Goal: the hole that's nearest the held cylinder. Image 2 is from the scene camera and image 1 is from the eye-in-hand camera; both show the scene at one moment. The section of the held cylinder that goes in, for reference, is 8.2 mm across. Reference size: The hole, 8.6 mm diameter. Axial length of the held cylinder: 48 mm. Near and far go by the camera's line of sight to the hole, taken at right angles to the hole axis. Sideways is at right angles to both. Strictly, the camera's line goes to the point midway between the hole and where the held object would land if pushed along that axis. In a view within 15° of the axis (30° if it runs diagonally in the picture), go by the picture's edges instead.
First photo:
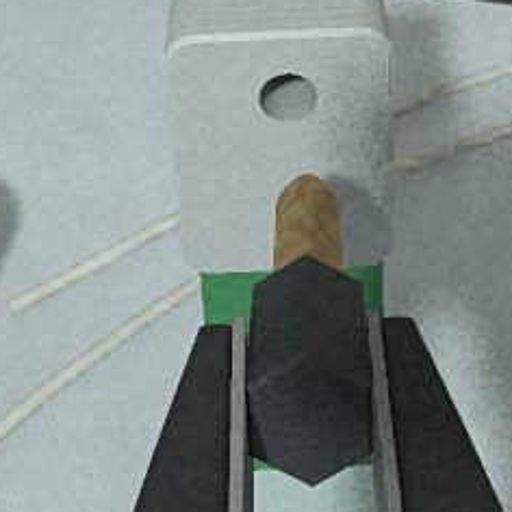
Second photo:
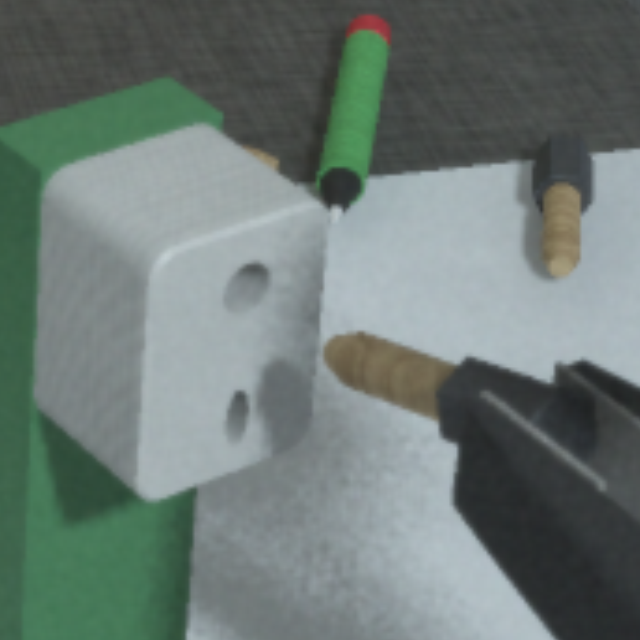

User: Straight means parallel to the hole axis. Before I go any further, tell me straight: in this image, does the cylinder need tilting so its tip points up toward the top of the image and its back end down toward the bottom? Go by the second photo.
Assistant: Yes
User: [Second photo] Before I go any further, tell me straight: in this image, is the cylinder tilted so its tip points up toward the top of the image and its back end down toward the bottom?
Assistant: No
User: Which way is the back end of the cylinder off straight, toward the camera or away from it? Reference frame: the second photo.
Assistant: Toward the camera, by 13°.
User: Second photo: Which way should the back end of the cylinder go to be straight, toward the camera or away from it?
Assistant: Away from the camera, by 13°.
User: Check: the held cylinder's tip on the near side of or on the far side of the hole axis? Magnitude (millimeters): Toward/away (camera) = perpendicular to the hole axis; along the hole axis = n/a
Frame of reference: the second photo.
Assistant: far side, 2 mm
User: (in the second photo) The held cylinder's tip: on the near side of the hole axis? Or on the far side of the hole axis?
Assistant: far side
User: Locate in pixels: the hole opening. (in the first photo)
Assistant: x=288, y=98
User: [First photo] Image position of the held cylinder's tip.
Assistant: x=307, y=191
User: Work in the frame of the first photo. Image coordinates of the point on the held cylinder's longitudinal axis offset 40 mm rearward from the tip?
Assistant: x=309, y=370
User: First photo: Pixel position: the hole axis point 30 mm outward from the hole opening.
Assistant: x=294, y=249
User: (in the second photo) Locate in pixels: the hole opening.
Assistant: x=246, y=288
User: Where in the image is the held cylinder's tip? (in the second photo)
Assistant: x=336, y=352
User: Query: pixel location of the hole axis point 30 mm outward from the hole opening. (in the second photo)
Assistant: x=379, y=387
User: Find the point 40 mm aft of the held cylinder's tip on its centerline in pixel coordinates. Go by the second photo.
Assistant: x=522, y=421
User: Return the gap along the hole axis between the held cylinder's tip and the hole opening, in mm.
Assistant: 18 mm
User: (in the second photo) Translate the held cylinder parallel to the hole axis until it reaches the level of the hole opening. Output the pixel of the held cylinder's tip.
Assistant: x=257, y=292
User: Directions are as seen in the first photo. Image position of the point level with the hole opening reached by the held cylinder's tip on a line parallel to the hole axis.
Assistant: x=302, y=105
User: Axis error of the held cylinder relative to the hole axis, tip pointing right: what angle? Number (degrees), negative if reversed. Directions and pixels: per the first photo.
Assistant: 1
